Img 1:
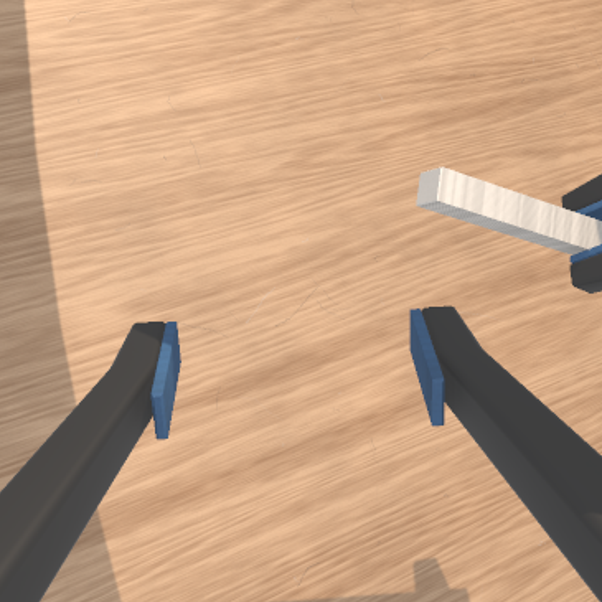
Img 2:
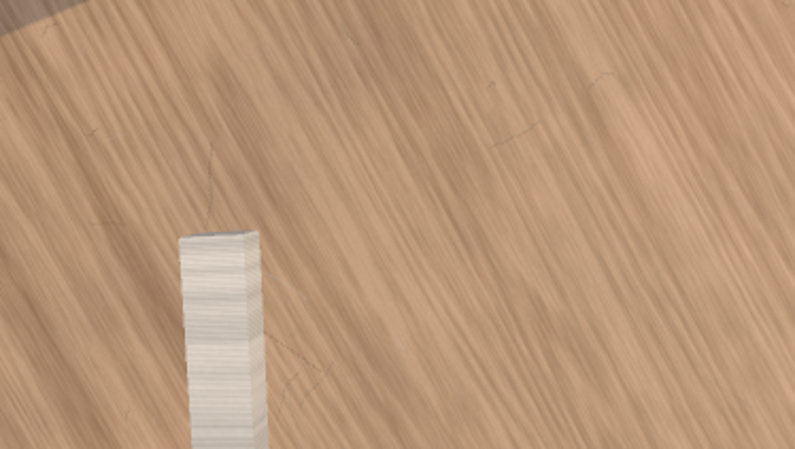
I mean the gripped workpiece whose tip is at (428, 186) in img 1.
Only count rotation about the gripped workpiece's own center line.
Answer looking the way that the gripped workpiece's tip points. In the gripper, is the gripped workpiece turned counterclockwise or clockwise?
Counterclockwise
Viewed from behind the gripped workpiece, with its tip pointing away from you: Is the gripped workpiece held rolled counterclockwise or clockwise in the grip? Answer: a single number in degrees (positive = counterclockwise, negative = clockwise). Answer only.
16
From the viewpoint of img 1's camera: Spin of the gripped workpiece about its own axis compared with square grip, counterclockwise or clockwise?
Clockwise
